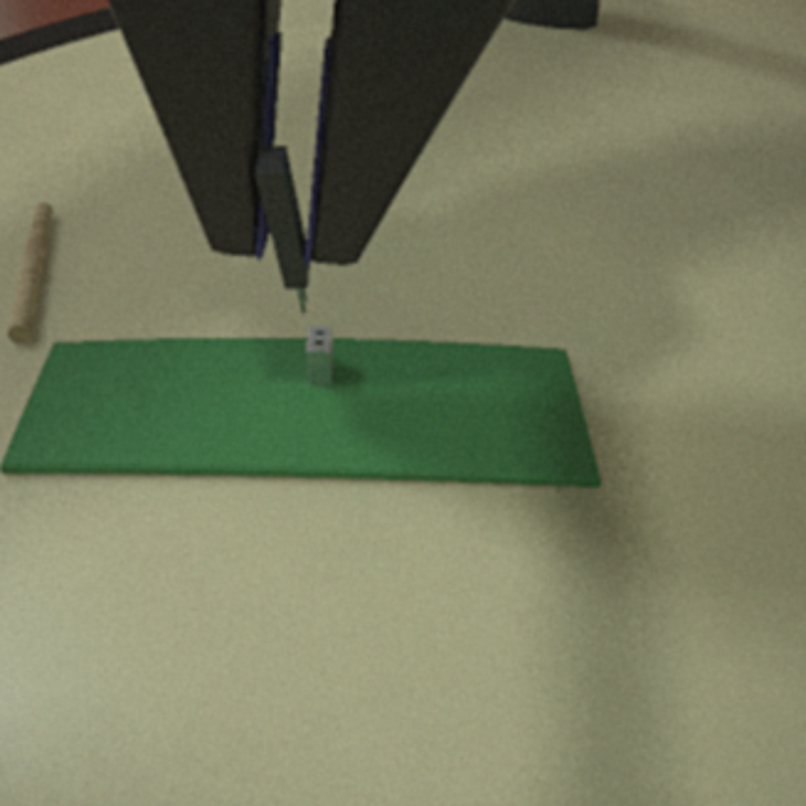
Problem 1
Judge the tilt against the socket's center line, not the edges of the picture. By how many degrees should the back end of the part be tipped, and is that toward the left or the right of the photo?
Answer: 7°, toward the right.
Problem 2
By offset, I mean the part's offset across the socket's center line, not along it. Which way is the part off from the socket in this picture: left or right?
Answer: left
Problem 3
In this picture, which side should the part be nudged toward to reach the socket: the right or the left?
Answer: It should be nudged toward the right.
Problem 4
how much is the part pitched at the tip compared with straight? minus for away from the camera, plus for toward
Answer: -11°
